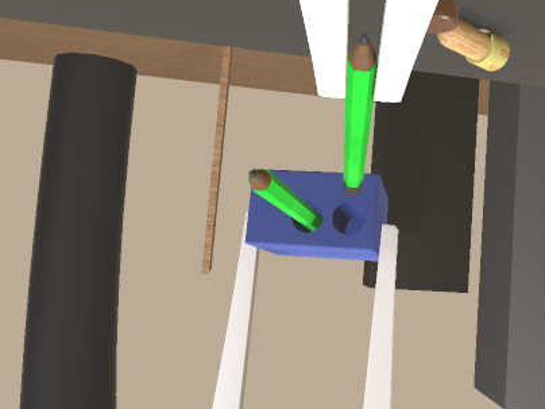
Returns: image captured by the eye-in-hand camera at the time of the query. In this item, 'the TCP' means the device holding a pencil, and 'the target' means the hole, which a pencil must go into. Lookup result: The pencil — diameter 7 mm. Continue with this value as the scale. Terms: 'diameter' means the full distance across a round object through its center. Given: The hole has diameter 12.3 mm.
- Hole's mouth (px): (348, 218)
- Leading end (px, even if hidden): (352, 187)
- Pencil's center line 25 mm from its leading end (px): (354, 167)
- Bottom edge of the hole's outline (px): (348, 234)
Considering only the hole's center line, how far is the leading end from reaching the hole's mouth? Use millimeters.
Can't tell exactly from nearly end-on: about 0 to 10 mm. A look from the side would help.
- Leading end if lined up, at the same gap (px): (348, 218)
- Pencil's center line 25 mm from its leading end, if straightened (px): (343, 172)
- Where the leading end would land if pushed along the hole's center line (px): (353, 188)
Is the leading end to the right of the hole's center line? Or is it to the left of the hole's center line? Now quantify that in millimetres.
1.7 mm right
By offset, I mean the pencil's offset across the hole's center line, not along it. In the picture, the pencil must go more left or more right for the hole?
More left
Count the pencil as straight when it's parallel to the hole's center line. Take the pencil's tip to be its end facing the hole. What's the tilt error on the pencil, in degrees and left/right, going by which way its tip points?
8° left
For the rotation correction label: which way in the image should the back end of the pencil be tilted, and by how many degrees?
Left, 8°
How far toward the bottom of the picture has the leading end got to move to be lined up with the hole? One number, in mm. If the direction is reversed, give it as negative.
11.5
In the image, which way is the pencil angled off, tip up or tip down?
Tip down
